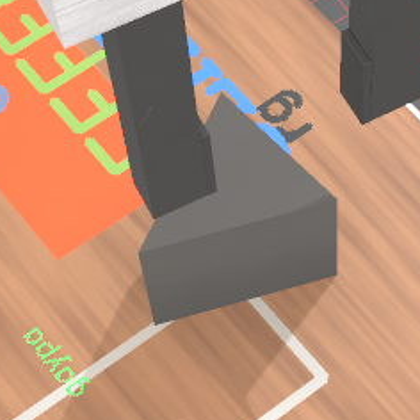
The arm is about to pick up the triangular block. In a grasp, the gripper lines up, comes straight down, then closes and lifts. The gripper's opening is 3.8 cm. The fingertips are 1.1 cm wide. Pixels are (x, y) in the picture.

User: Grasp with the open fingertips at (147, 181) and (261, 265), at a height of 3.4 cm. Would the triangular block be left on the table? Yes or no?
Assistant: No
